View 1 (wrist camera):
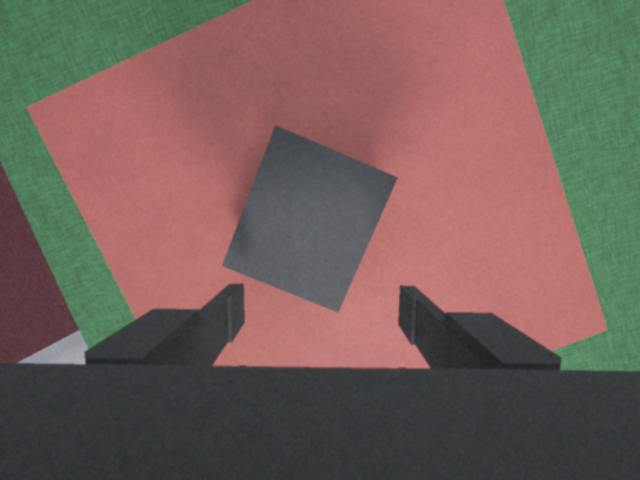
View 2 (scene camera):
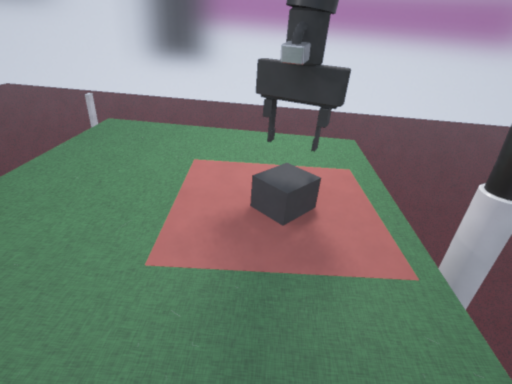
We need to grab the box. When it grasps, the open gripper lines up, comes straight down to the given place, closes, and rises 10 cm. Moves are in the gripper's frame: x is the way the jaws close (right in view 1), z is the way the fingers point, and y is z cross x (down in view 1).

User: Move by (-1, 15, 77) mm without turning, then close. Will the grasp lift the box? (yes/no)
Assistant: no

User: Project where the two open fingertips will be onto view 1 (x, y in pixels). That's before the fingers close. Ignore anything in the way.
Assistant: (270, 287) and (369, 289)
